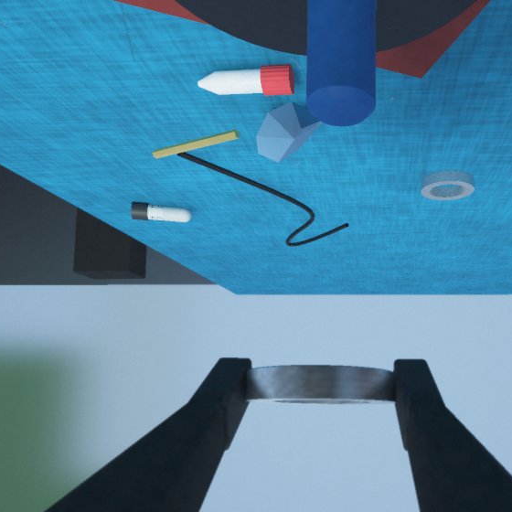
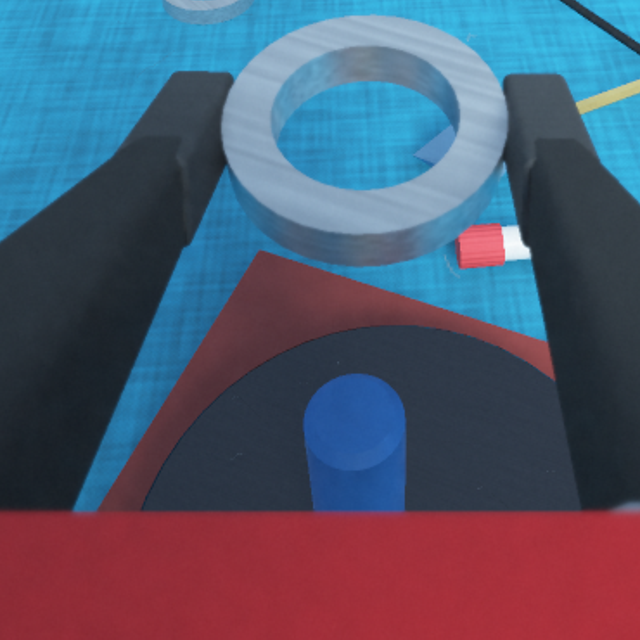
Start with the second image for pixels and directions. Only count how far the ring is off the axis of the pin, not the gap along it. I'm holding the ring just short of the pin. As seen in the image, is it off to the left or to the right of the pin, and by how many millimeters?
To the right, 3.9 mm

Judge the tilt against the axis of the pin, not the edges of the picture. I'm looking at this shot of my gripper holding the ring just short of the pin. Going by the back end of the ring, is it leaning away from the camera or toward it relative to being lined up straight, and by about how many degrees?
Toward the camera, 5°
